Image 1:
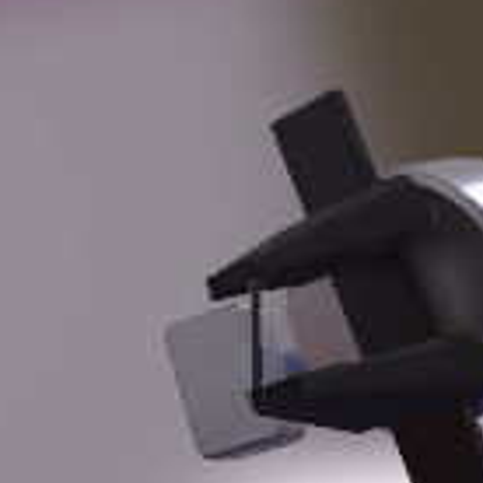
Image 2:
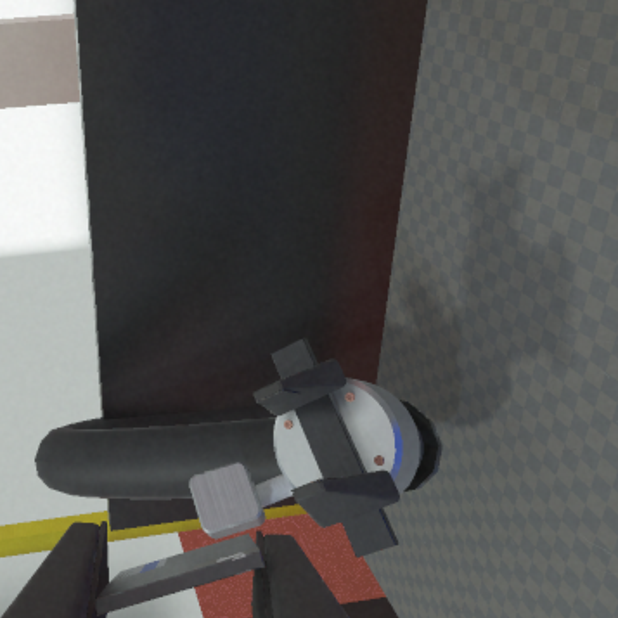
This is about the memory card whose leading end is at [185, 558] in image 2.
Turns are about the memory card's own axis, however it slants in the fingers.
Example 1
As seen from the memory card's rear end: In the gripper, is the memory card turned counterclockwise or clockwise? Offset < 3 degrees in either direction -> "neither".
Counterclockwise

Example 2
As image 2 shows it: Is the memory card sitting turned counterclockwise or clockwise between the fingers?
Counterclockwise
